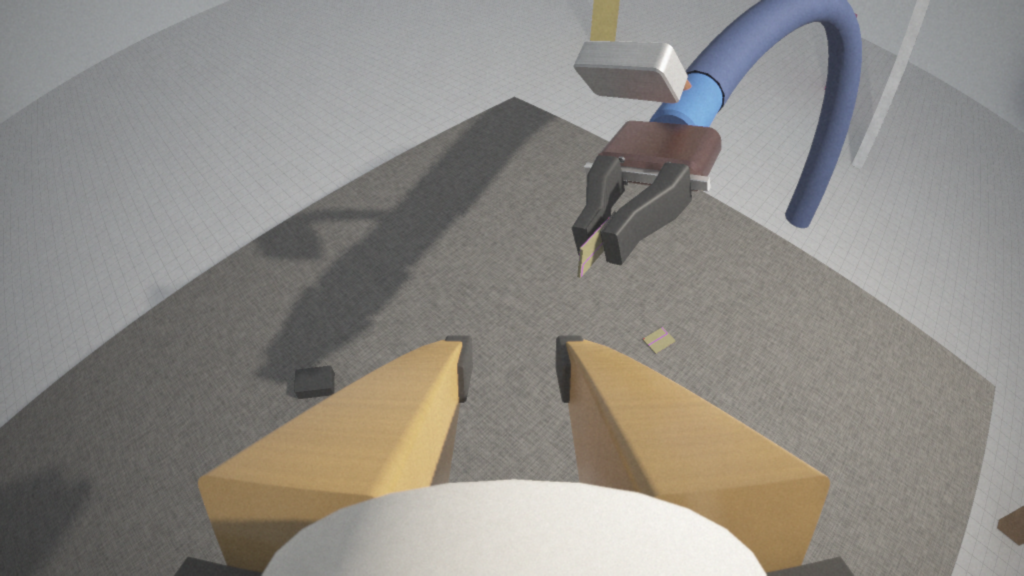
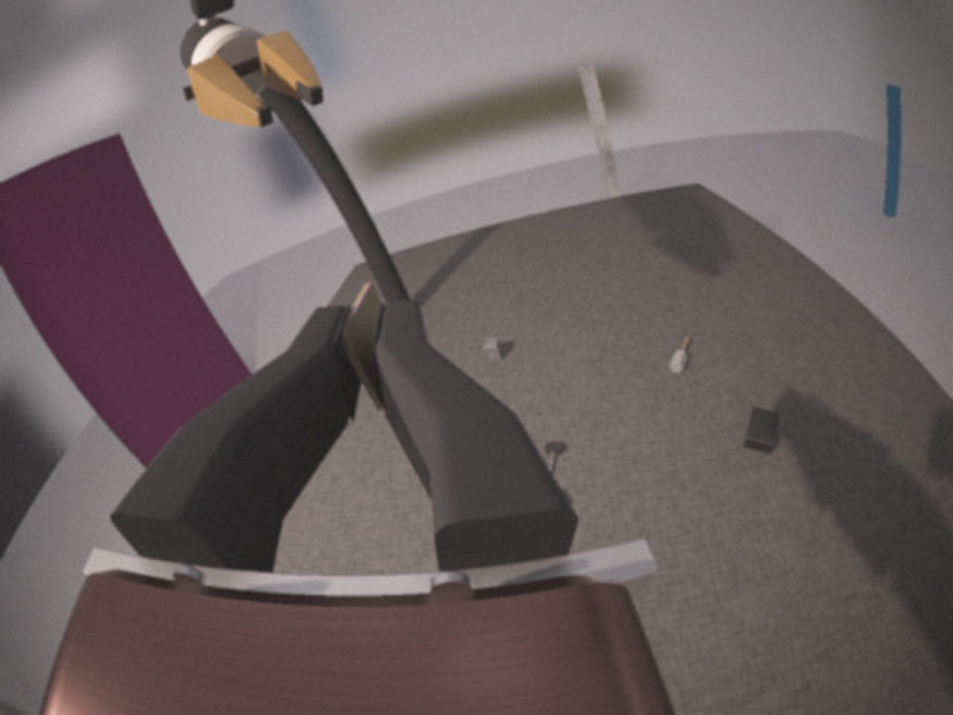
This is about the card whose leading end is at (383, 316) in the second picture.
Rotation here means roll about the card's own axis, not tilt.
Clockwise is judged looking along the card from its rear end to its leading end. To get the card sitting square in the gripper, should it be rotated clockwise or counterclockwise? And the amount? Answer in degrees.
Clockwise, 17°
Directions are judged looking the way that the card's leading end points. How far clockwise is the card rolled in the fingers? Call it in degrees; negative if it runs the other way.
-17
